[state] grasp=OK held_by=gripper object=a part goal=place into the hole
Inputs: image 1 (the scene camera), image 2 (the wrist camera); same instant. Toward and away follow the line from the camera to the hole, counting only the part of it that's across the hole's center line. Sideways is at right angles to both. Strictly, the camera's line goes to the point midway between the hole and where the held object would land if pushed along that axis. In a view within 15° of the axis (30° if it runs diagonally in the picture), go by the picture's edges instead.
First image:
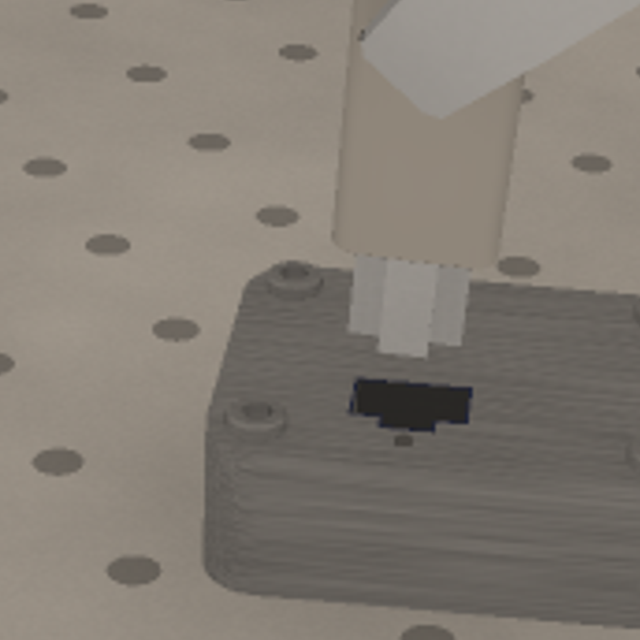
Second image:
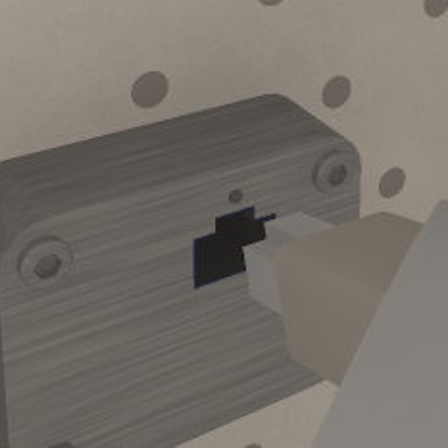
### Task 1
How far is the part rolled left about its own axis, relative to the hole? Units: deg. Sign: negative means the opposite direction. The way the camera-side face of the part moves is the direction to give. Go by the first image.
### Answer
-1
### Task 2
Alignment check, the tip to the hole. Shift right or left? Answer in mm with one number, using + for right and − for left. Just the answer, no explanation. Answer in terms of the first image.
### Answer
+0.9
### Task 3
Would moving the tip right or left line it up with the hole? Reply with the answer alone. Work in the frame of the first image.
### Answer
Right
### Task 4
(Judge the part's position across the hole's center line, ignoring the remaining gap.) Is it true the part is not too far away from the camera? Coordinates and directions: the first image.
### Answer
Yes
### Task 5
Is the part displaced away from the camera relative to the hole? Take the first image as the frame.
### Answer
No
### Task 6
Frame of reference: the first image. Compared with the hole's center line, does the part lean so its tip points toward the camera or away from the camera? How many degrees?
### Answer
Away, 17°
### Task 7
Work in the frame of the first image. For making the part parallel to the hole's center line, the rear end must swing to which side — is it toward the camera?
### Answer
No
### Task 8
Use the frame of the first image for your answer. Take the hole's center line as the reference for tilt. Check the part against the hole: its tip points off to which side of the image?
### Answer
Left
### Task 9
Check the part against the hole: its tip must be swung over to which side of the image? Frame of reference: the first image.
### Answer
Right
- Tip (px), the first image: (407, 318)
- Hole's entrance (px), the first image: (411, 401)
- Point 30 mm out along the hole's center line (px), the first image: (425, 148)
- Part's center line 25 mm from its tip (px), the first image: (428, 142)
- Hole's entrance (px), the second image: (235, 250)
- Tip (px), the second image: (286, 257)
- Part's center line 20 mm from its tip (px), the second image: (362, 292)
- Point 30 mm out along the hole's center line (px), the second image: (354, 364)
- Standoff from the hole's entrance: 13.2 mm
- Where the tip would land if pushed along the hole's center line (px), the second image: (238, 214)
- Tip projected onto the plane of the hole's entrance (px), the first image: (401, 427)
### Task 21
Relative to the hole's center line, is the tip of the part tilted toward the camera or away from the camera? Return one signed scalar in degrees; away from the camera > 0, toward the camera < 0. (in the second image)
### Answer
+16
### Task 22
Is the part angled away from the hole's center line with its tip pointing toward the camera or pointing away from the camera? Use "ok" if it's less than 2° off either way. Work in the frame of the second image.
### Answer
Away
